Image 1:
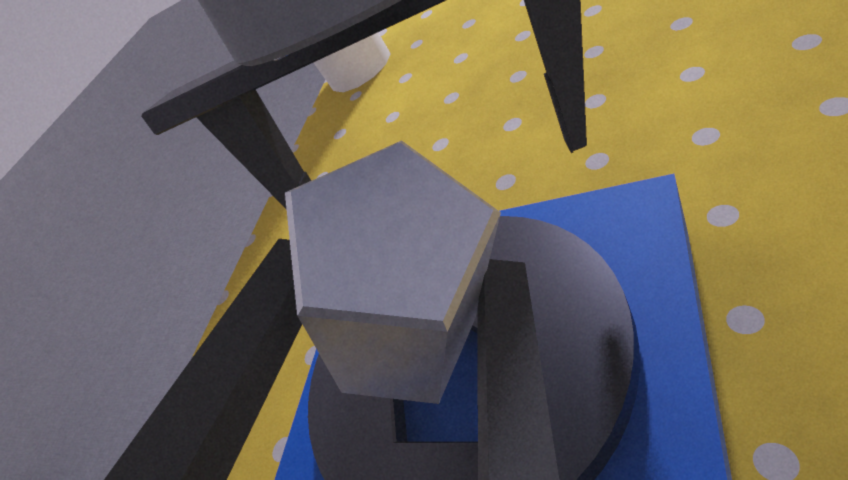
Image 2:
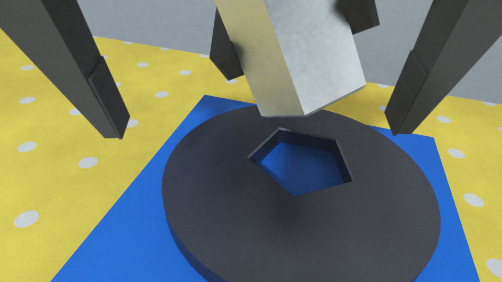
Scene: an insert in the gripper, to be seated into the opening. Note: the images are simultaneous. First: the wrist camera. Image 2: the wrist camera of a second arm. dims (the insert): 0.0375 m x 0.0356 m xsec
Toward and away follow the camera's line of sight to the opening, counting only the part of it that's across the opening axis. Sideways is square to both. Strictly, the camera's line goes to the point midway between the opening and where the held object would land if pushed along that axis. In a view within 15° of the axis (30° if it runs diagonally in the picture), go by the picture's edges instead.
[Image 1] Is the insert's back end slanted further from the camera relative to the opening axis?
no
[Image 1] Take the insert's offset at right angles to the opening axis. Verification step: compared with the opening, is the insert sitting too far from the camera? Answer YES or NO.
NO
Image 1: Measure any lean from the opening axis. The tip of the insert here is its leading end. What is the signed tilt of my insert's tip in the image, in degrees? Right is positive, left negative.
-11.5°
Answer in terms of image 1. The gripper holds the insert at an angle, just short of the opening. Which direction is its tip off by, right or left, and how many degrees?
Left, 11.5 degrees
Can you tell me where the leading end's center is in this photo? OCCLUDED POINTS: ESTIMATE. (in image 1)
(398, 335)
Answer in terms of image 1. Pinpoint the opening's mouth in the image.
(445, 378)
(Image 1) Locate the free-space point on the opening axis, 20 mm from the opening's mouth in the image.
(412, 344)
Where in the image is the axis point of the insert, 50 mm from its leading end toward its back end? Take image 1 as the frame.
(387, 239)
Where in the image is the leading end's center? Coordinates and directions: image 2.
(313, 99)
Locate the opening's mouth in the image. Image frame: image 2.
(301, 157)
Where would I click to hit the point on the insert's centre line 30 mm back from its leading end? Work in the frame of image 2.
(284, 16)
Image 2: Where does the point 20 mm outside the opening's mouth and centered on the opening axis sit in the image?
(309, 116)
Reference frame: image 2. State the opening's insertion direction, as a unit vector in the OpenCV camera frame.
[-0.05, 0.79, 0.61]
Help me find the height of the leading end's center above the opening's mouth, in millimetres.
27 mm
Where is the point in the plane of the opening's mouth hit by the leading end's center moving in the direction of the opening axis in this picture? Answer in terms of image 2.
(302, 155)
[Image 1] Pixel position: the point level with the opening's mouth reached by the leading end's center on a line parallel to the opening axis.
(445, 382)
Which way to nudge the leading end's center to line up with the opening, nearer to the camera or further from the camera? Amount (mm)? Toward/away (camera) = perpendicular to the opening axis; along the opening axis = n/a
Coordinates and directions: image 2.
nearer, 1 mm
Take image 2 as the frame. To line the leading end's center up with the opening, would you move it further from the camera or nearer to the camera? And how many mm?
nearer, 1 mm
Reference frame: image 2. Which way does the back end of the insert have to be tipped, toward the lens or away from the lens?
Toward the lens
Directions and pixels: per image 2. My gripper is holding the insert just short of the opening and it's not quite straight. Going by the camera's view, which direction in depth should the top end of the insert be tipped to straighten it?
Toward the camera
